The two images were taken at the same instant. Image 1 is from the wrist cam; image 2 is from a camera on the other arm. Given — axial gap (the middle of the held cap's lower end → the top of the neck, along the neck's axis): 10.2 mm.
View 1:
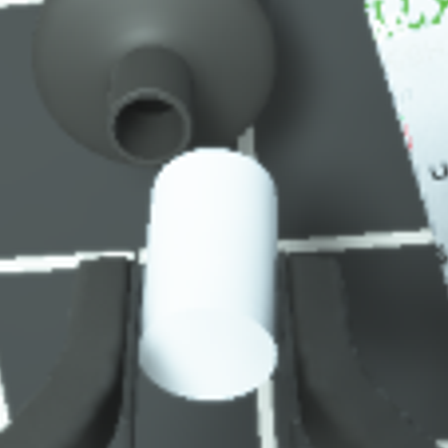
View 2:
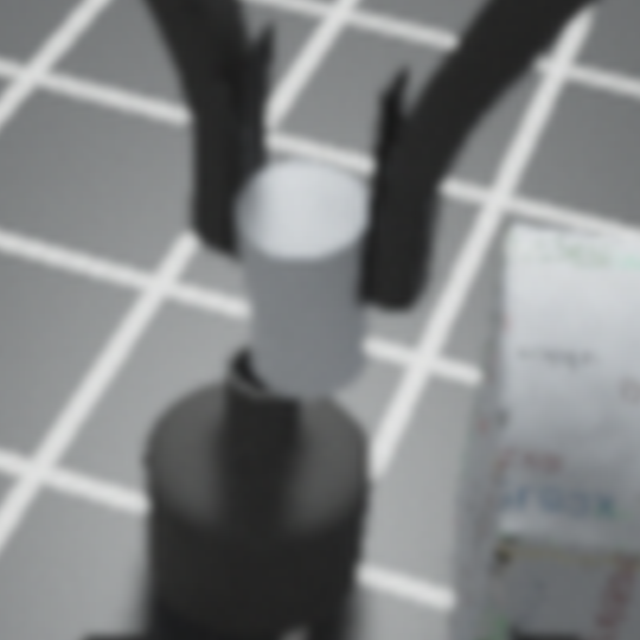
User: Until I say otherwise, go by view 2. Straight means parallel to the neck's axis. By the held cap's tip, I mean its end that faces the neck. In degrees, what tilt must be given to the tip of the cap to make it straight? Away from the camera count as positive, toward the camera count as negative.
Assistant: -7°

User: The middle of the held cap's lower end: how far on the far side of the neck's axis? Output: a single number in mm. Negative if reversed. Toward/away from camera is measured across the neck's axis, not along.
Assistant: -7.7

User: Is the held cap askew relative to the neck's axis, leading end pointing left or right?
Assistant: right
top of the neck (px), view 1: (149, 129)
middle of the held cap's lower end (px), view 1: (214, 195)
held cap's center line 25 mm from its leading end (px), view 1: (208, 332)
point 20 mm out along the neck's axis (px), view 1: (144, 208)
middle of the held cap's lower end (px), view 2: (310, 354)
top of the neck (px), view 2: (263, 367)
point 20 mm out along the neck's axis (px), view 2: (269, 264)
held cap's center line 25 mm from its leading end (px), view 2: (303, 229)
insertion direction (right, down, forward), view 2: [-0.06, 0.64, 0.77]
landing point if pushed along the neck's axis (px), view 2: (306, 405)
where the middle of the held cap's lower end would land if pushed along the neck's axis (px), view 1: (214, 156)

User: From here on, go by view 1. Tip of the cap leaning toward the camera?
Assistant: Yes

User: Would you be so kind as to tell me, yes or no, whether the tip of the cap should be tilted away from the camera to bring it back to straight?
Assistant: Yes
